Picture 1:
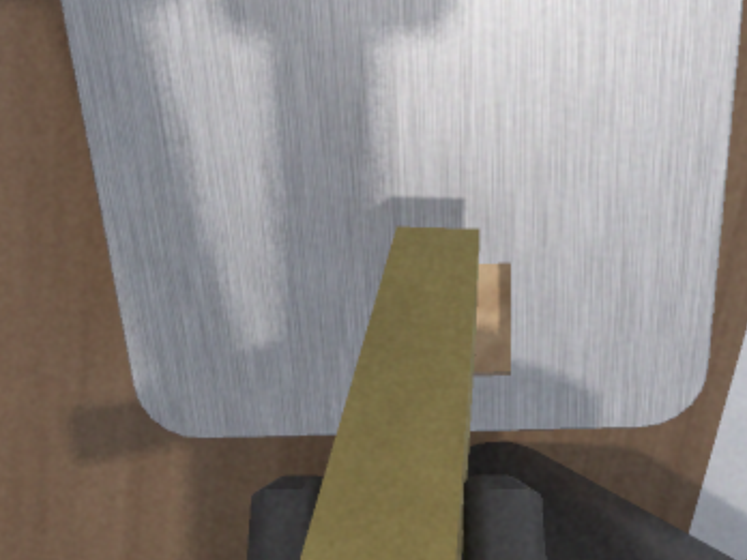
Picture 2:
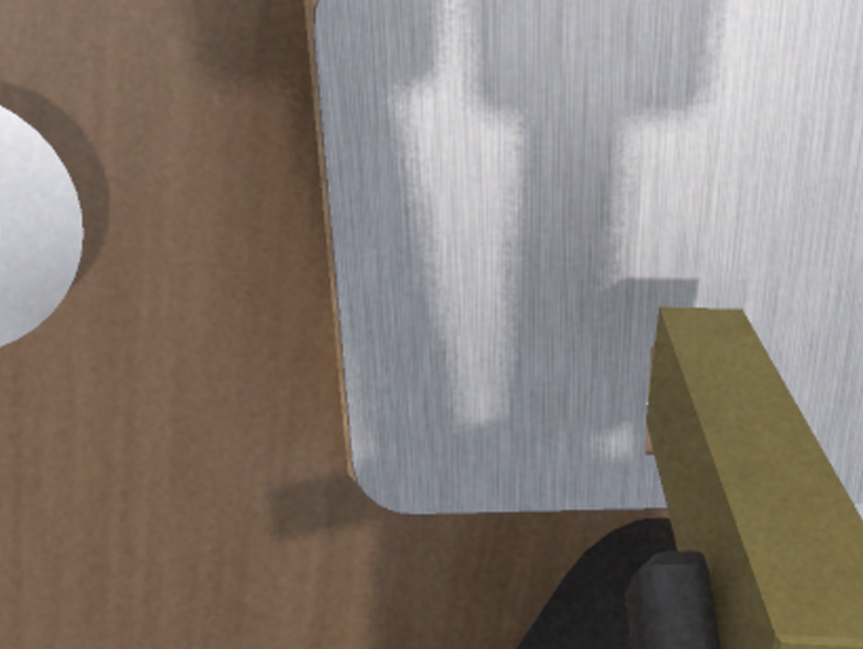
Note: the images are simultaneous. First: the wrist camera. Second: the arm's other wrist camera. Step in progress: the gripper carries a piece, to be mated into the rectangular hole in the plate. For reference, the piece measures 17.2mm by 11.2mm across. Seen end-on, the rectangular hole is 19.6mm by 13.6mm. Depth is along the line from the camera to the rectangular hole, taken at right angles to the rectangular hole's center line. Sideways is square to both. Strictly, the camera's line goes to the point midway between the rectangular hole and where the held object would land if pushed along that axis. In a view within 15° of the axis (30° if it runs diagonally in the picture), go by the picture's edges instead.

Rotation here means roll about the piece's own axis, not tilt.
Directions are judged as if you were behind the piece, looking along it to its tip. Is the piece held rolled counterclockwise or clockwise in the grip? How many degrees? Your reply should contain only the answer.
0°
